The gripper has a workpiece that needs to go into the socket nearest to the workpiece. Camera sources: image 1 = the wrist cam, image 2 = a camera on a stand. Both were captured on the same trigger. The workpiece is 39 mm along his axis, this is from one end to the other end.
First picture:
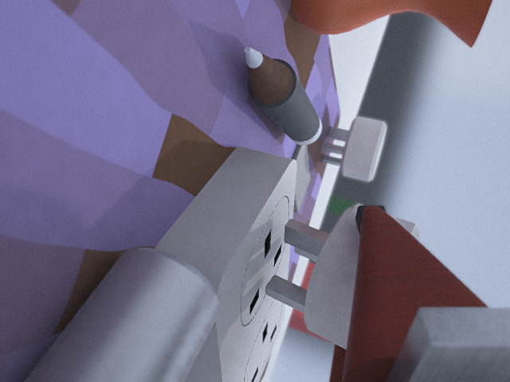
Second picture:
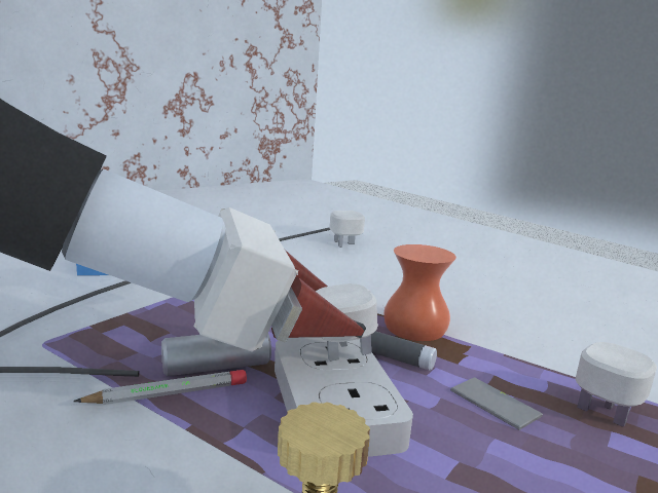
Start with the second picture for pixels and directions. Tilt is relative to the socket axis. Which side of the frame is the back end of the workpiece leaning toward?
Left
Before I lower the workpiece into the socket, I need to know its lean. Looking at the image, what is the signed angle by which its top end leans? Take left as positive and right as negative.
7°
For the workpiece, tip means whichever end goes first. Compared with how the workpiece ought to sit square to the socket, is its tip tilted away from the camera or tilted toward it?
Away from the camera
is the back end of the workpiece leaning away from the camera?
no
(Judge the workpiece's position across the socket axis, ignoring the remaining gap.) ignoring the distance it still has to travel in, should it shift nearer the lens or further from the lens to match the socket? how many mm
nearer the lens, 2.7 mm
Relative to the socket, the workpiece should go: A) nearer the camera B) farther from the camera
A
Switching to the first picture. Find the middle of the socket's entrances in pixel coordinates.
(267, 259)
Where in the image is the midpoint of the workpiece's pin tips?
(285, 245)
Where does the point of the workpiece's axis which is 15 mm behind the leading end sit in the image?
(324, 262)
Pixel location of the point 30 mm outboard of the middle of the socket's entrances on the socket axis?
(355, 288)
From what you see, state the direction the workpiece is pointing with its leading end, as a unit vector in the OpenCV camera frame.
[-0.86, -0.33, 0.39]
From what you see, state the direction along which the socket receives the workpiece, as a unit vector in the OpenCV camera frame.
[-0.92, -0.25, 0.30]
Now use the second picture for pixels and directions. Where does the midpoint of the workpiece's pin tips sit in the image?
(345, 349)
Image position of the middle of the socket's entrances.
(333, 355)
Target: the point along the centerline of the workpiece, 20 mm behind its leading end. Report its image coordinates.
(344, 322)
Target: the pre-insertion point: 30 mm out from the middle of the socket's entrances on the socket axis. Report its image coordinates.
(336, 313)
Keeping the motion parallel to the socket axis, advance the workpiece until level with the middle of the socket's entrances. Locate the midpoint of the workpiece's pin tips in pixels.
(345, 354)
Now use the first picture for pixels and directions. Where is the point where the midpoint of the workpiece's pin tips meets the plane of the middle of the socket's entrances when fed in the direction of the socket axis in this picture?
(276, 242)
